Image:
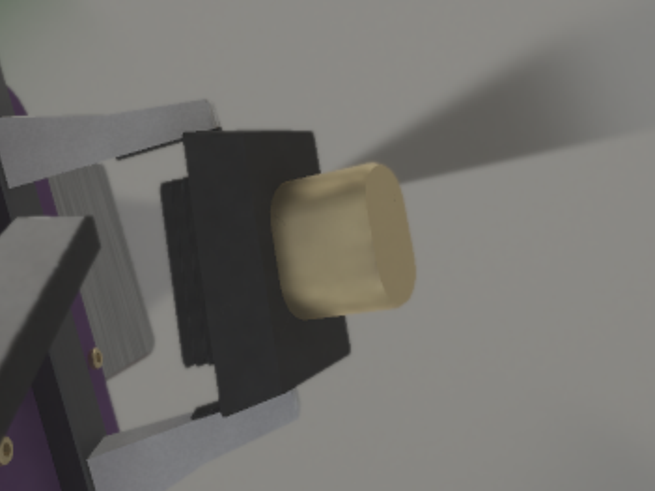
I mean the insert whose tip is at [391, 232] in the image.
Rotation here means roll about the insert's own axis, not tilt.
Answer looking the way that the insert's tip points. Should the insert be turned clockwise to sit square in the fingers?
yes
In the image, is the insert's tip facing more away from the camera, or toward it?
toward
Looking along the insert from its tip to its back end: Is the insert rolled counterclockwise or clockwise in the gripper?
clockwise
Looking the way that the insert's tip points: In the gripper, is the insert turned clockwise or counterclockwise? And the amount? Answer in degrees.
10° counterclockwise
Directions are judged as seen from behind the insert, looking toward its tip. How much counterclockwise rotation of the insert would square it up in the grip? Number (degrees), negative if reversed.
-10
